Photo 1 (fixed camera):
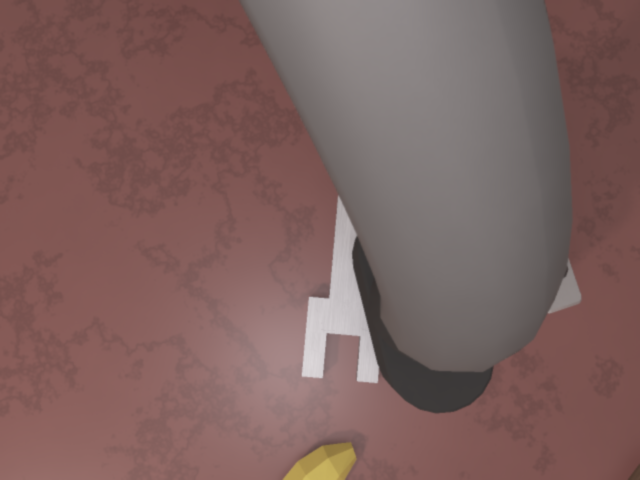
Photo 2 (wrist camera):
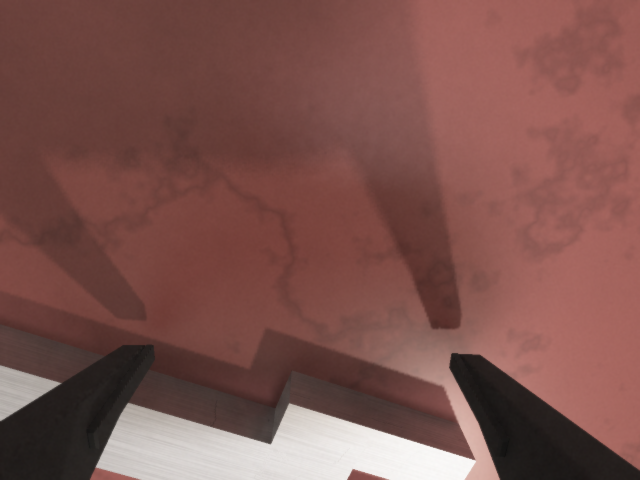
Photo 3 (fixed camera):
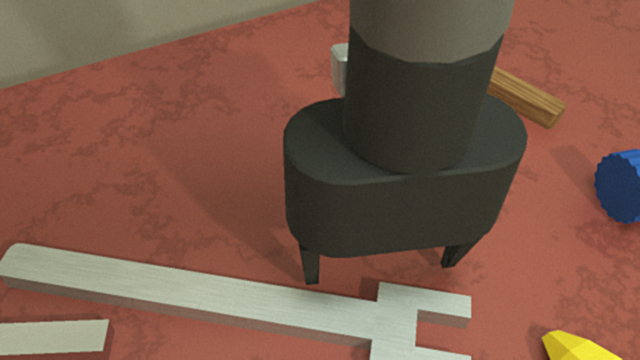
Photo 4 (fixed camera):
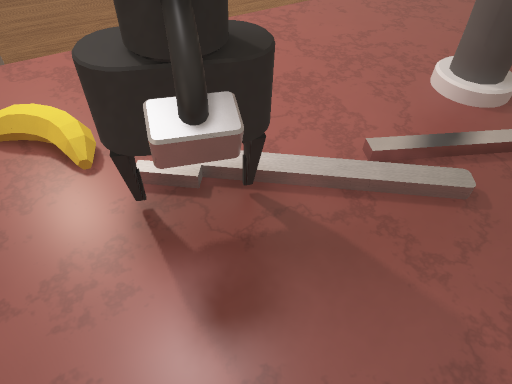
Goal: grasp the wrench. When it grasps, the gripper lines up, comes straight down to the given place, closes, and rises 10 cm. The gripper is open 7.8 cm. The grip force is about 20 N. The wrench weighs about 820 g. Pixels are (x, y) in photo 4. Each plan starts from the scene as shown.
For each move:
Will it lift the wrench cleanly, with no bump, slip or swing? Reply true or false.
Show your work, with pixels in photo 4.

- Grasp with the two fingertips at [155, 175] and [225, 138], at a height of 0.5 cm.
Way in: a finger hits the wrench at [154, 169].
Answer: false

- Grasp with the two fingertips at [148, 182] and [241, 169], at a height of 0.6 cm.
Way in: a finger hits the wrench at [243, 164].
Answer: false

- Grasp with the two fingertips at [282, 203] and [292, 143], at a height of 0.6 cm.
Way in: clear.
The fingers overlap it by 0.8 cm from their tips.
Width at the pads: 2.3 cm
Once gripped, the pads press on it about 5° from head-on.
Weight: about 820 g
Center of mass: [288, 169], 0.0 cm horizontally from the middle of where it's gripped
The pads can hold that.
Answer: true

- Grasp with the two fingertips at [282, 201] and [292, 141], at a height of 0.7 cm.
Way in: clear.
The fingers overlap it by 0.7 cm from their tips.
Width at the pads: 2.3 cm
Once gripped, the pads press on it about 5° from head-on.
Weight: about 820 g
Center of mass: [288, 169], 0.1 cm horizontally from the middle of where it's gripped
The pads can hold that.
Answer: true

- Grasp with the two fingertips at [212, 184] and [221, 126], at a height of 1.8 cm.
Way in: clear.
Between the pads: nothing. They close 0.4 cm short of it.
Answer: false

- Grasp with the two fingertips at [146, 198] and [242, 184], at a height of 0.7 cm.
Way in: clear.
Between the pads: nothing. They close 0.7 cm to the side of it.
Answer: false

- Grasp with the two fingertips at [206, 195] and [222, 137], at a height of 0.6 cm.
Way in: clear.
The fingers overlap it by 0.8 cm from their tips.
Width at the pads: 2.2 cm
Once gripped, the pads press on it head-on.
Weight: about 820 g
Center of mass: [288, 169], 6.5 cm horizontally from the middle of where it's gripped
That's more twist than the pads can resist.
Answer: false
